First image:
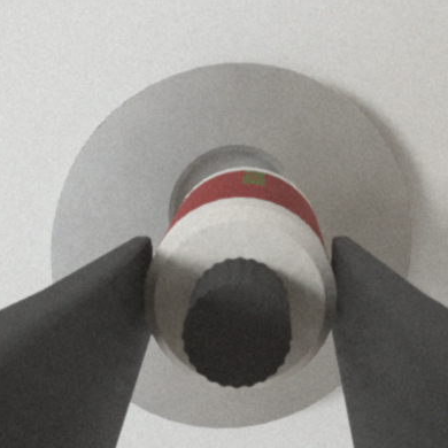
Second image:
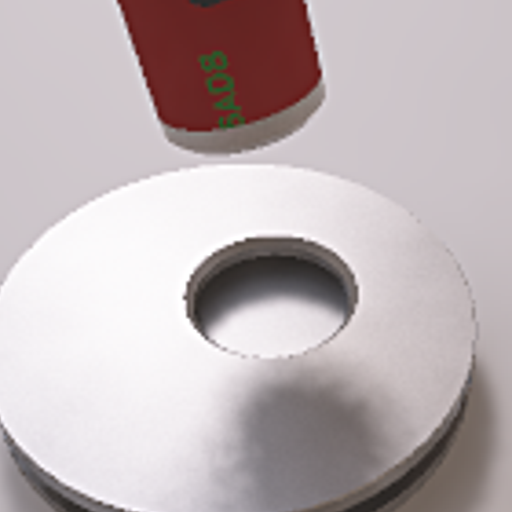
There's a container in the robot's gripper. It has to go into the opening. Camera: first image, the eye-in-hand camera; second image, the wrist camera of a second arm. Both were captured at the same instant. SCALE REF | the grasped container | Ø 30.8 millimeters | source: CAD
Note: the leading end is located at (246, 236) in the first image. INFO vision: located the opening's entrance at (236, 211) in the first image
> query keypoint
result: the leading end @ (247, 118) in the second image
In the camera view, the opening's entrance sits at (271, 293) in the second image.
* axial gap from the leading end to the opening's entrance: 39.2 mm
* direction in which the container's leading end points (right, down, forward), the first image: [0.00, -0.15, 0.99]
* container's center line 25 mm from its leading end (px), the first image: (242, 276)
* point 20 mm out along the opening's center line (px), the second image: (265, 220)
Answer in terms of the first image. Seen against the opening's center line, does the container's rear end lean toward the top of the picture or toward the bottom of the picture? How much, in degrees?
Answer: down, 5 deg
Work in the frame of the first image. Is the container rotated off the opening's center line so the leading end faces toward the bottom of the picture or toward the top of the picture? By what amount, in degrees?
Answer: up, 5 deg
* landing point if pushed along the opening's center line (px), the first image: (213, 210)
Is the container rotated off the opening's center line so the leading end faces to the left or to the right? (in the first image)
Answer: right
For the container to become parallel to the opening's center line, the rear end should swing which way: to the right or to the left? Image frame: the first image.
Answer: right
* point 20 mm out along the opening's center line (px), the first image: (253, 223)
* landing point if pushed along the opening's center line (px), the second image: (260, 274)
